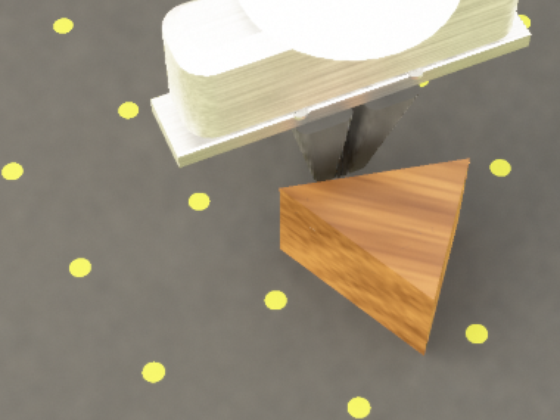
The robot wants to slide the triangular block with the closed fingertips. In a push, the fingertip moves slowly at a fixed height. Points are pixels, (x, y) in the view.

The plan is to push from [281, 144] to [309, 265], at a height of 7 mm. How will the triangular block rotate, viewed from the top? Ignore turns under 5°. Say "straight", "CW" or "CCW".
CCW
